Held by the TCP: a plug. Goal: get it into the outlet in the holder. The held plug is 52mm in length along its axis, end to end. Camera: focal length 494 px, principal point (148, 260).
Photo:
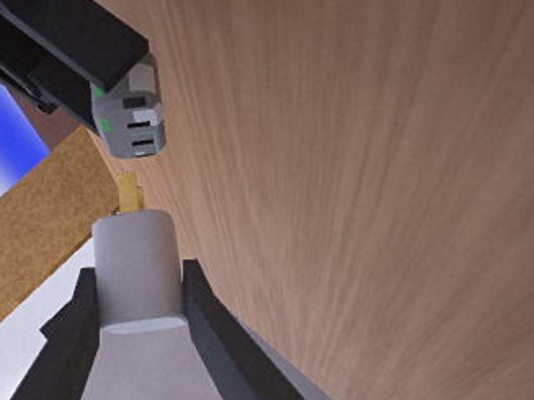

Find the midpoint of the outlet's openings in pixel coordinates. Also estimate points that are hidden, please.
(140, 134)
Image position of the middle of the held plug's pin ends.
(129, 180)
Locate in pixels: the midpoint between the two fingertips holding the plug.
(140, 284)
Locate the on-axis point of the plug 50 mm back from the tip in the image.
(144, 318)
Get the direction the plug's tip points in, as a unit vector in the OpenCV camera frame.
[-0.10, -0.96, 0.28]
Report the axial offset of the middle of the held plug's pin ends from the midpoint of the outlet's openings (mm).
17.3 mm
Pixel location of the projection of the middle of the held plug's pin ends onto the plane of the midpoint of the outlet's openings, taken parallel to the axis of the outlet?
(126, 137)
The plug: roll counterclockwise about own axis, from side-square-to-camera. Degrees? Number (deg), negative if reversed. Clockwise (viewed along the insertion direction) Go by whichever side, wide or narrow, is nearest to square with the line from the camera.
9
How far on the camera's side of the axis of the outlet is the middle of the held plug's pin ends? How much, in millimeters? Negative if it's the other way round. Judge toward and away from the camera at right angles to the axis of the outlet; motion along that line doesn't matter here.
-1.5
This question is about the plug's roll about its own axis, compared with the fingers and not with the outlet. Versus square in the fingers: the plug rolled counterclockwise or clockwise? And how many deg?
counterclockwise, 10°
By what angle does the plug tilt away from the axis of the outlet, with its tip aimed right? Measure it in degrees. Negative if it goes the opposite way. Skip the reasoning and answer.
-1
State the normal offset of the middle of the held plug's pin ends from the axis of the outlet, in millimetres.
5.6 mm
